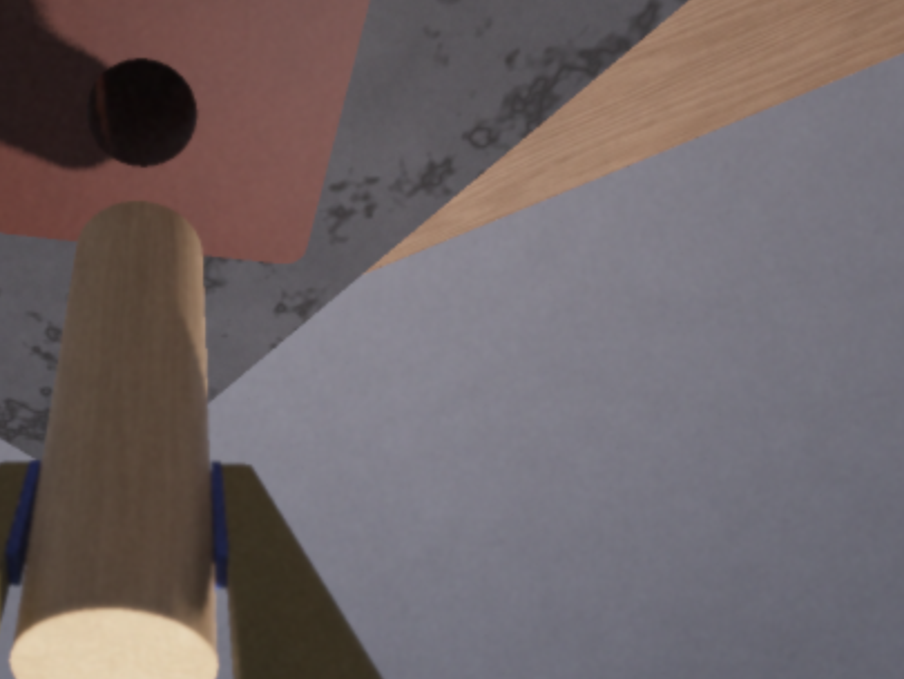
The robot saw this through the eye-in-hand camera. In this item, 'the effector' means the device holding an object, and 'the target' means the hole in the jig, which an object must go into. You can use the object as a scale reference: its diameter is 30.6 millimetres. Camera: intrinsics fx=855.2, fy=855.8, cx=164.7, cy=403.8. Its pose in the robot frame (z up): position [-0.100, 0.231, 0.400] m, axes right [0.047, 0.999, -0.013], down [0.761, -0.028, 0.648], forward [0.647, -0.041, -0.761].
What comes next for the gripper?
Swing the object's back end 2.7 degrees toward the camera, pivoting on its tip. Move the object 2.1 mm left and 12.7 mm toward the camera. Then push it straight in.

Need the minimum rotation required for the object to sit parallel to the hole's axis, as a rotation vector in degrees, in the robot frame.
[0, -3, 0]

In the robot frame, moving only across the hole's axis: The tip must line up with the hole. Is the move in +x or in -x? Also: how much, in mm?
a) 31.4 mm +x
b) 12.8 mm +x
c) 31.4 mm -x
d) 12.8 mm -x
d

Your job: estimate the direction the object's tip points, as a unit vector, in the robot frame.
[-0.05, 0.00, -1.00]
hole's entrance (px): (141,114)
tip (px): (139,257)
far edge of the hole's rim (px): (138,166)
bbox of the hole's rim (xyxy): [86, 58, 197, 167]
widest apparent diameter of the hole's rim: 111 px
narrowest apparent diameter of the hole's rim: 107 px
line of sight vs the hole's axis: 21.9 degrees
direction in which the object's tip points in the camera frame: [0.01, -0.68, 0.73]
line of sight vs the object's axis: 33.5 degrees
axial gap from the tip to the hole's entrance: 55.5 mm
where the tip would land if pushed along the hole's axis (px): (145,158)
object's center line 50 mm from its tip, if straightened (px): (129,389)
